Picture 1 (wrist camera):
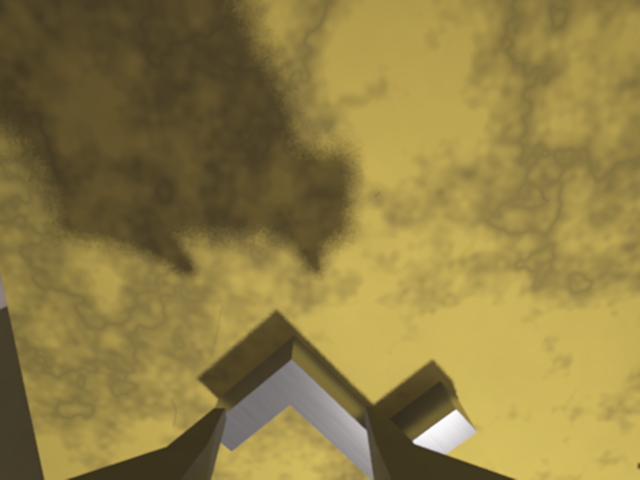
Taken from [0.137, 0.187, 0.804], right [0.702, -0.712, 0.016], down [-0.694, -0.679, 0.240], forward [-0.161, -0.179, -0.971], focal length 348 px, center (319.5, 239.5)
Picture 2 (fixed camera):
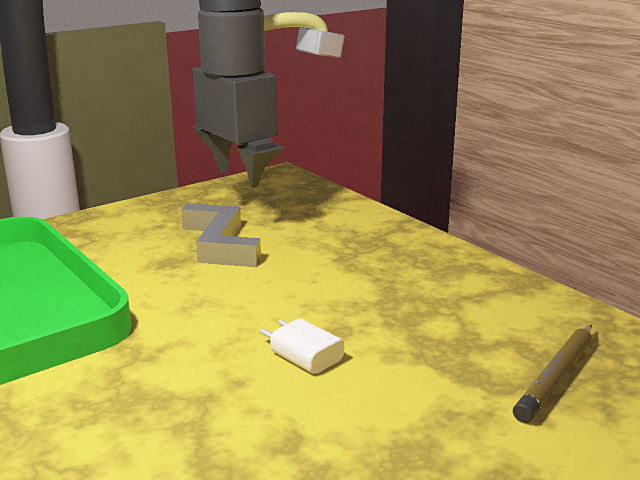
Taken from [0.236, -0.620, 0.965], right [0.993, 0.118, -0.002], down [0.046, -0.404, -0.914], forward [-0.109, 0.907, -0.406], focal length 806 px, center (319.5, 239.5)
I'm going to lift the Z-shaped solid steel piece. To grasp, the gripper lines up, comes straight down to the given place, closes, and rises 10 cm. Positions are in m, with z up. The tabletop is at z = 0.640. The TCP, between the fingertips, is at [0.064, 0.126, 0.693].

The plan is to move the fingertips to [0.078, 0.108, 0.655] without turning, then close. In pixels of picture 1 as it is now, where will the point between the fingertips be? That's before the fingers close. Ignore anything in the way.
[345, 360]

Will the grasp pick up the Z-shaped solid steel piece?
No.
